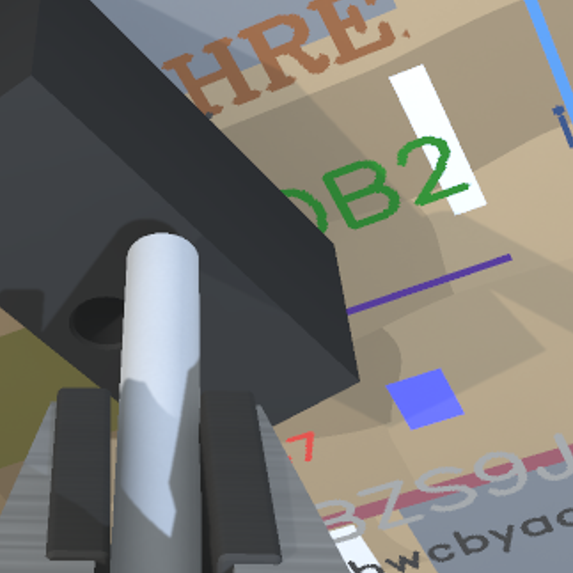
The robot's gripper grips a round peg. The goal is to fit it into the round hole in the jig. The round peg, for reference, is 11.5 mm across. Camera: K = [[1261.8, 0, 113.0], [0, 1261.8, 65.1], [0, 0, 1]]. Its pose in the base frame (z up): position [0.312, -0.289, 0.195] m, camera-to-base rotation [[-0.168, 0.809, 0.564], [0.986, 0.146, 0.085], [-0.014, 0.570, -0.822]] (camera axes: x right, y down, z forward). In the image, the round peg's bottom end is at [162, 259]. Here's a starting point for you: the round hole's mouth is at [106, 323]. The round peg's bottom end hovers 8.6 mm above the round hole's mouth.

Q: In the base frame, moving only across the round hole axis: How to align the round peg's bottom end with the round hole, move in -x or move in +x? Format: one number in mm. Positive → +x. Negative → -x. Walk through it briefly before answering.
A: Move right ≈ -9.5 mm, along [-0.18, 0.98, 0.00]
Move away from the camera ≈ 23.8 mm, along [0.98, 0.18, 0.00]
x: -9.5 × -0.18 + 23.8 × 0.98 = 25.0 mm
Answer: +25.0

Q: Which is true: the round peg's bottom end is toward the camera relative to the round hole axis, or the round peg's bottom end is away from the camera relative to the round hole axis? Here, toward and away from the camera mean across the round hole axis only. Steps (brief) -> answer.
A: Leading end at [162, 259], round hole at [106, 323]
Gap along the axis ≈ 8.6 mm
Pushed straight in, it lands at [161, 223]
Its miss has a component of 100.6 px toward the camera
Scale that way ≈ 4.23 px/mm
Offset = 100.6 / 4.23 = 23.8 mm
Answer: Toward

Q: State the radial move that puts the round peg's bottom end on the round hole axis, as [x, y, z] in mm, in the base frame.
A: [25.1, -5.1, 0.0]

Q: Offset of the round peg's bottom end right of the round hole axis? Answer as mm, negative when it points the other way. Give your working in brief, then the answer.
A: Leading end at [162, 259], round hole at [106, 323]
Gap along the axis ≈ 8.6 mm
Pushed straight in, it lands at [161, 223]
Its miss has a component of 55.1 px right
Scale that way ≈ 5.82 px/mm
Offset = 55.1 / 5.82 = 9.5 mm
Answer: +9.5

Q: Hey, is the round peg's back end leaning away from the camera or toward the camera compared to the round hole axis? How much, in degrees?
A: Away, 1°

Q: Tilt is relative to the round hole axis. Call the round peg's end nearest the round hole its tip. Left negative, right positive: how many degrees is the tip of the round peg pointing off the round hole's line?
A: 2°

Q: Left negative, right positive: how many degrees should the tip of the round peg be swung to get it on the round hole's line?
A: -2°

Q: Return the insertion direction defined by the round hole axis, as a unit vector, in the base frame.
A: [0.00, 0.00, -1.00]

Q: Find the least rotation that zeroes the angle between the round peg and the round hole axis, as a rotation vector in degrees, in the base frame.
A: [-2, -2, 0]
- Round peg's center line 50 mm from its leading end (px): [156, 535]
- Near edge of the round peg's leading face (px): [163, 233]
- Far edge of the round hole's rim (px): [107, 347]
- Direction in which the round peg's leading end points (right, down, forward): [0.05, -0.59, 0.81]
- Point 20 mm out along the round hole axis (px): [104, 413]
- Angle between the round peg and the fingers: 15°
